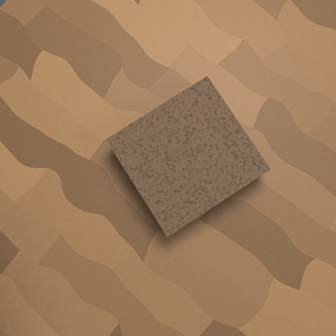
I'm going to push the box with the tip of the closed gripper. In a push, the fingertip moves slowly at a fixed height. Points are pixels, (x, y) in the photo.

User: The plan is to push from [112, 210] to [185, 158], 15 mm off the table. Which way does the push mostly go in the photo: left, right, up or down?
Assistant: right

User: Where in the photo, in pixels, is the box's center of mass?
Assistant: [187, 157]

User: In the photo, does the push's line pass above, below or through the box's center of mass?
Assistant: Through it

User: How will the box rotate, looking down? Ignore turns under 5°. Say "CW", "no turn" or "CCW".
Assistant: no turn
